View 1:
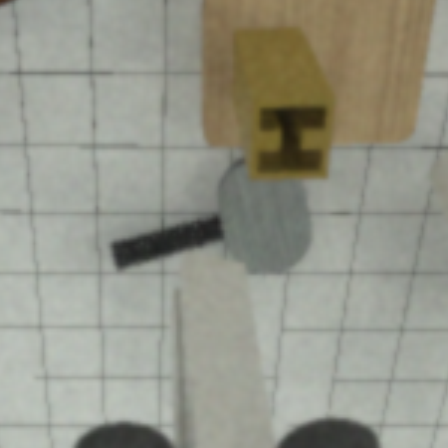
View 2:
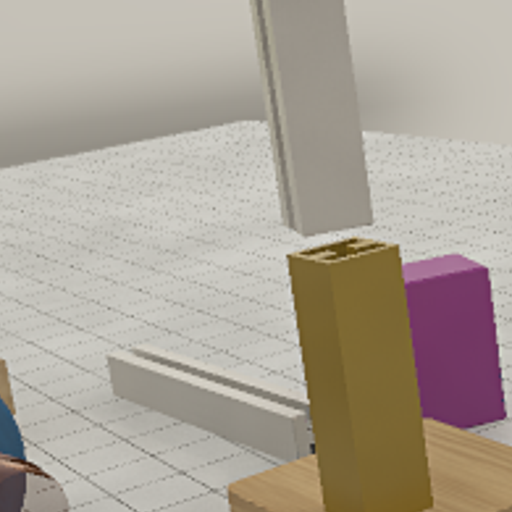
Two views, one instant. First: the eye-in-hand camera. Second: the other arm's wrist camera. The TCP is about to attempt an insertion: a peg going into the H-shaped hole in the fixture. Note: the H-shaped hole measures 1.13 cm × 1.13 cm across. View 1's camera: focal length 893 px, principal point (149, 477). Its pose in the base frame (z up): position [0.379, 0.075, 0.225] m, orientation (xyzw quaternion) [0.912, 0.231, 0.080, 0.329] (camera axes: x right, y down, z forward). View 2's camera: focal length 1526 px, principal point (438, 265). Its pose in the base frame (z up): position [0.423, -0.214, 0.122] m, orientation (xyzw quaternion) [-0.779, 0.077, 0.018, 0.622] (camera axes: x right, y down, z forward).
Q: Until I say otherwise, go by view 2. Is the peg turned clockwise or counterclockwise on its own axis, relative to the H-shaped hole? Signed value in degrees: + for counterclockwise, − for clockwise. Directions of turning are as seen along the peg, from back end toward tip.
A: -14
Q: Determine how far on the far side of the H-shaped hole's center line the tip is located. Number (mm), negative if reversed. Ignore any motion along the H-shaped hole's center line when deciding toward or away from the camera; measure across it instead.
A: -26.5
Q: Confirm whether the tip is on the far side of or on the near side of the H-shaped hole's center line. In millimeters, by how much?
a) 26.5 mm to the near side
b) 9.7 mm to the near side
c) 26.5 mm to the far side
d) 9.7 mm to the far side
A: a
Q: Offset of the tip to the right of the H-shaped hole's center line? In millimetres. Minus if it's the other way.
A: -1.7
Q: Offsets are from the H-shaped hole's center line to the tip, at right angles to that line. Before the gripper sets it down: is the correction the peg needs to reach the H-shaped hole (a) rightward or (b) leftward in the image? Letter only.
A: a
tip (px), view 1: (206, 284)
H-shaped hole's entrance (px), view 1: (291, 140)
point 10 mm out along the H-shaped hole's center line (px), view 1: (298, 161)
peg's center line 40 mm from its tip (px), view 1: (218, 412)
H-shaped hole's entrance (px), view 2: (342, 249)
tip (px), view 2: (328, 226)
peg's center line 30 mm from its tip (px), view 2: (299, 26)
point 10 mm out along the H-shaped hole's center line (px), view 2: (334, 191)
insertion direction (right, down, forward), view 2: [0.12, 0.97, 0.22]
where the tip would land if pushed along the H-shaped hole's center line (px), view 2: (336, 286)
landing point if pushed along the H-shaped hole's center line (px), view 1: (204, 260)
